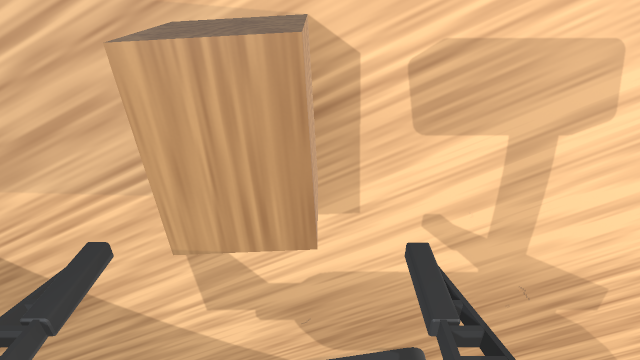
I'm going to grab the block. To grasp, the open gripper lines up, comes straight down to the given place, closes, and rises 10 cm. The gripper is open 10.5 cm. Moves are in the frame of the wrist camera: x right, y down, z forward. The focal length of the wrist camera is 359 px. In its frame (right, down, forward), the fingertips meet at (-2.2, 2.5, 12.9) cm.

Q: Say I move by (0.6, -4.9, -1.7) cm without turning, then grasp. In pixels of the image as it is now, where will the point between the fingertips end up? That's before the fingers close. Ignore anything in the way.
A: (269, 104)

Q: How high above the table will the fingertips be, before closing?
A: 2.8 cm

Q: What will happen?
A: It's held firmly, and lifts cleanly.
